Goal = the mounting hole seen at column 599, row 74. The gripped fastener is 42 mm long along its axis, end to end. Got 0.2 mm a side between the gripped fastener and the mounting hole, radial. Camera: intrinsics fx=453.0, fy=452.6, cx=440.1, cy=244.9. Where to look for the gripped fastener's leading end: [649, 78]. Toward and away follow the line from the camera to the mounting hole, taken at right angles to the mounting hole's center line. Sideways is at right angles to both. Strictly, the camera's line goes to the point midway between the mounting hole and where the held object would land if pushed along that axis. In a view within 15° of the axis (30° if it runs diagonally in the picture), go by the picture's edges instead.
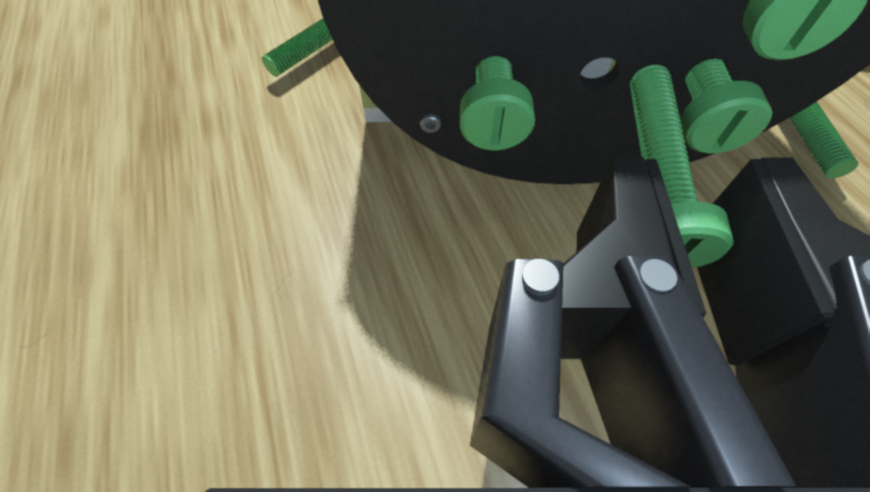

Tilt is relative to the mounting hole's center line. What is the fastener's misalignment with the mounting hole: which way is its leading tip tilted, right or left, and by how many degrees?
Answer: Right, 5 degrees

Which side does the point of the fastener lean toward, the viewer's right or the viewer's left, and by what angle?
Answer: The viewer's right, 5°
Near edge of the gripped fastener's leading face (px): [646, 65]
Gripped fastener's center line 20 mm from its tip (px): [663, 151]
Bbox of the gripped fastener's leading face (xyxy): [630, 64, 669, 92]
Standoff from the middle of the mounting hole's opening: 3 mm
